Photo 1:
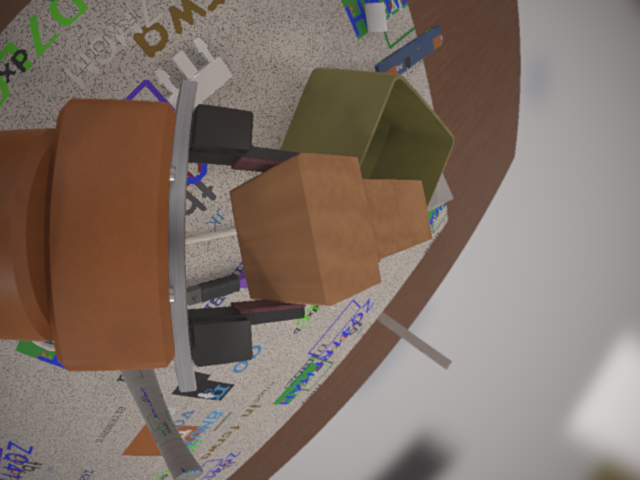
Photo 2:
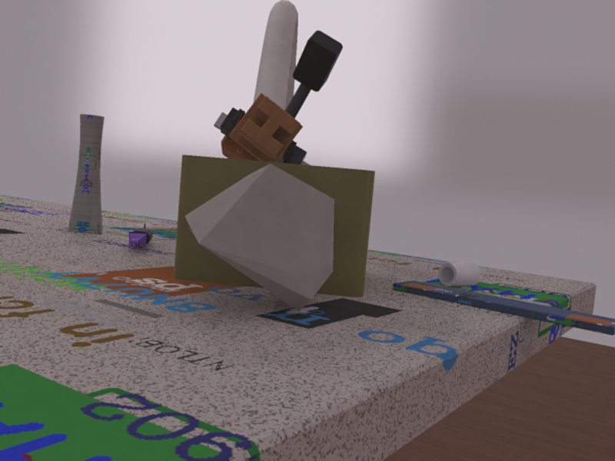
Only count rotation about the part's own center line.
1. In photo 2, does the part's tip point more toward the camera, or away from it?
Toward
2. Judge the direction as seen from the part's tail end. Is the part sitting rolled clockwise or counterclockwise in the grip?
Counterclockwise
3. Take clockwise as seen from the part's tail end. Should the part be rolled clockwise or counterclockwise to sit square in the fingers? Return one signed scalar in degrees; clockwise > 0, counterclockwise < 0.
6.6
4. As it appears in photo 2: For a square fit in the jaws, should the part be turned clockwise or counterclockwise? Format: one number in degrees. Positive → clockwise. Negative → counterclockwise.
-6.6
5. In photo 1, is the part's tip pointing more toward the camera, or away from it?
Away
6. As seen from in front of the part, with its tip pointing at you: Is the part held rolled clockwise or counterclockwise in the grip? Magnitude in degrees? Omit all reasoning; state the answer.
Clockwise, 6.6 deg
